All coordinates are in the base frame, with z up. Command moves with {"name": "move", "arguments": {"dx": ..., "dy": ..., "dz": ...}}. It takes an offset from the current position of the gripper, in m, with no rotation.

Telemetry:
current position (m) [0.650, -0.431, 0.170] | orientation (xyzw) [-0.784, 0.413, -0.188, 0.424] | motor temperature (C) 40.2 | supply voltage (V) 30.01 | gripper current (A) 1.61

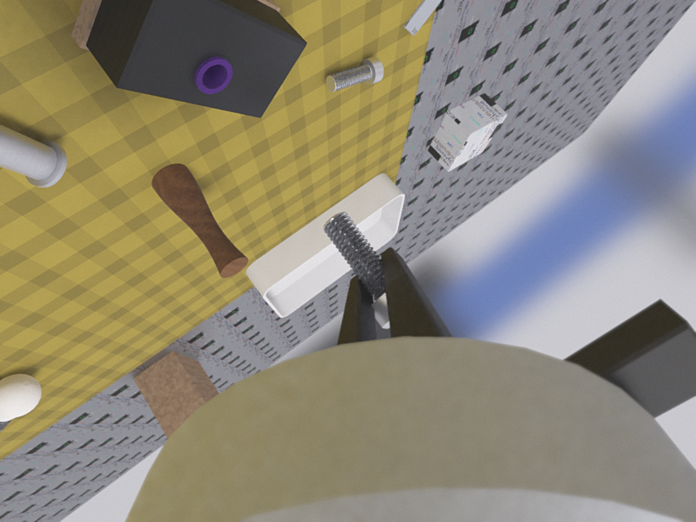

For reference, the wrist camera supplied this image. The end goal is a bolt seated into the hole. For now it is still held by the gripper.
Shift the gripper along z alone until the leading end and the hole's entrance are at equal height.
{"name": "move", "arguments": {"dx": 0.000, "dy": 0.000, "dz": -0.080}}

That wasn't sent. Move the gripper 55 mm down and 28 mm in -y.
{"name": "move", "arguments": {"dx": 0.000, "dy": -0.028, "dz": -0.055}}

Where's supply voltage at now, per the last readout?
30.01 V
